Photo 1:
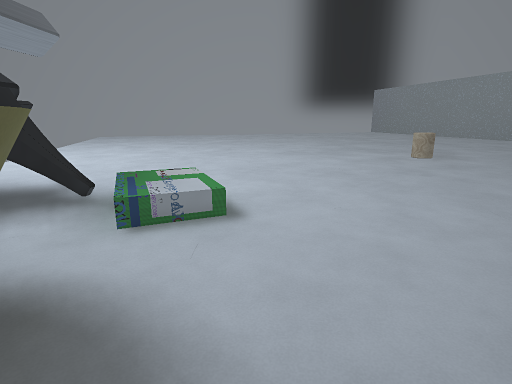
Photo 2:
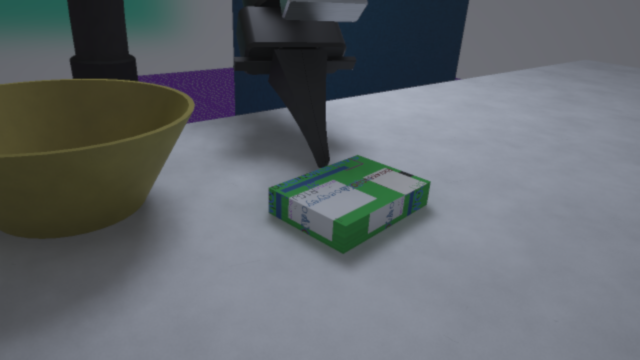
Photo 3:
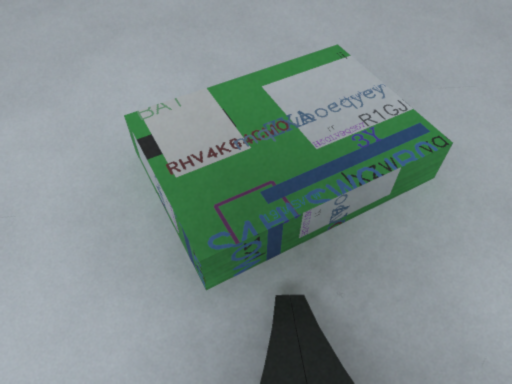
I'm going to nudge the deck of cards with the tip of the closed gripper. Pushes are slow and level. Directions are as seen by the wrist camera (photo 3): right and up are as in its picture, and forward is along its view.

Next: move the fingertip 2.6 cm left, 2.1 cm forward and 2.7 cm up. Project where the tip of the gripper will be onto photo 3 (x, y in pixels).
(204, 206)

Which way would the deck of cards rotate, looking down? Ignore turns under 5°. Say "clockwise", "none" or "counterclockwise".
clockwise

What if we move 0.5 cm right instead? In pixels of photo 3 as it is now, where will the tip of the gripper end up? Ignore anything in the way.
(308, 308)

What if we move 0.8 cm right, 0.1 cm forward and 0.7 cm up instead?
(316, 281)
